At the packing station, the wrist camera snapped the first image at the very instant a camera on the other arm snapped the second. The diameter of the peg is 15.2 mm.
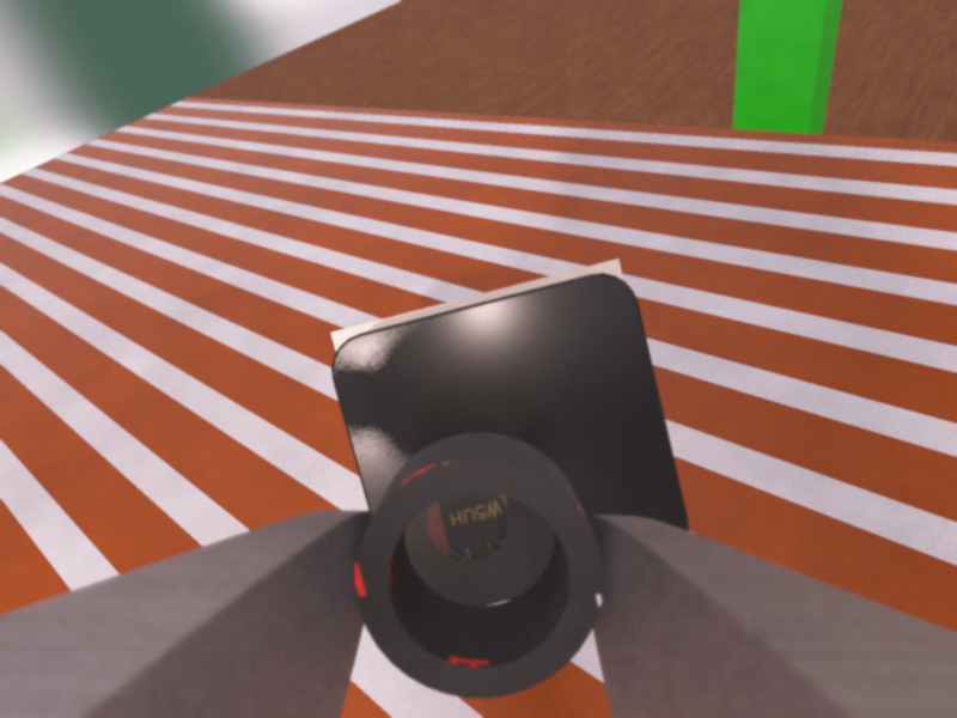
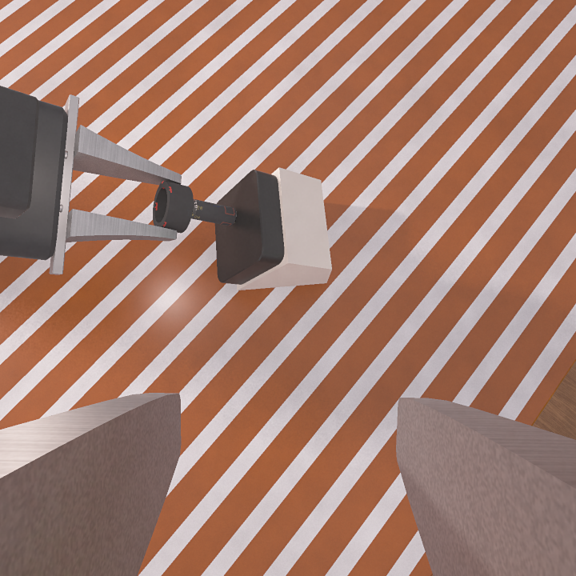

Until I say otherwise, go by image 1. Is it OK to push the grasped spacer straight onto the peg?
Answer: Yes. It's lined up and straight, so push it straight on.
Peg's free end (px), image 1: (467, 526)
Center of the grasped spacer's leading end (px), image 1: (479, 533)
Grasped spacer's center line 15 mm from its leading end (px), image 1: (479, 571)
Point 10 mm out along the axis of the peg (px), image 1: (466, 548)
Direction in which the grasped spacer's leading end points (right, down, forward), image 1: [0.01, -0.09, 1.00]
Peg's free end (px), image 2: (190, 208)
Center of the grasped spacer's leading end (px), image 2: (184, 209)
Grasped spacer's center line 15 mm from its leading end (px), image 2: (164, 206)
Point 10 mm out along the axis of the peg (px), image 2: (178, 205)
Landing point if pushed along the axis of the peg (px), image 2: (190, 211)
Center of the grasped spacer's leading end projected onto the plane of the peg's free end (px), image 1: (480, 522)
